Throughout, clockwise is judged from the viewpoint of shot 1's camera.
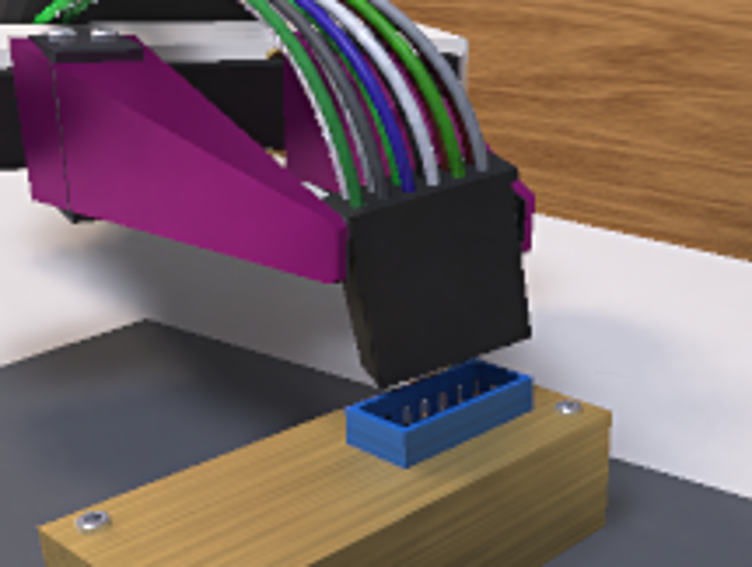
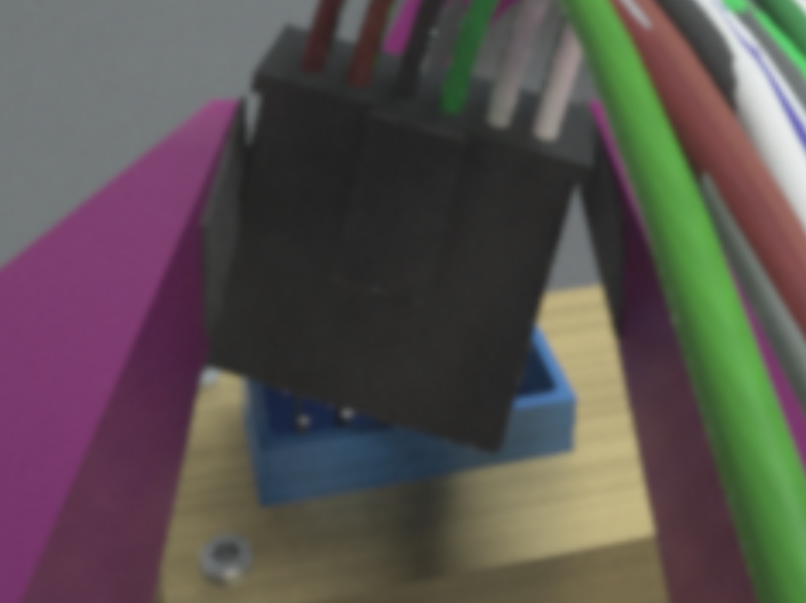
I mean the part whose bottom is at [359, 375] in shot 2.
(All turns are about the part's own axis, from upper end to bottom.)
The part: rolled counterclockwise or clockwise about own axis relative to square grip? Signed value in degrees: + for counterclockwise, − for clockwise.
-8.8
